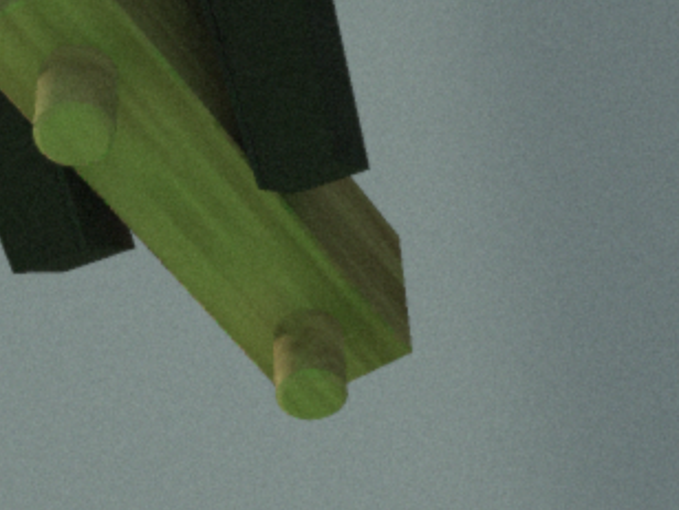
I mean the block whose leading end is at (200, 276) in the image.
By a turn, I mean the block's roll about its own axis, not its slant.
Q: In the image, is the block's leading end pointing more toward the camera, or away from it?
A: Toward

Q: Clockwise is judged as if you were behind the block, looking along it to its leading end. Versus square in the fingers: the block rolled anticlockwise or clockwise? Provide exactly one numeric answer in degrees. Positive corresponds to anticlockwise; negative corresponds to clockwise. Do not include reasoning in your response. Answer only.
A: -10

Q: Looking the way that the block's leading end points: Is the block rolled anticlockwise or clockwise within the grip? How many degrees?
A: Clockwise, 10 degrees
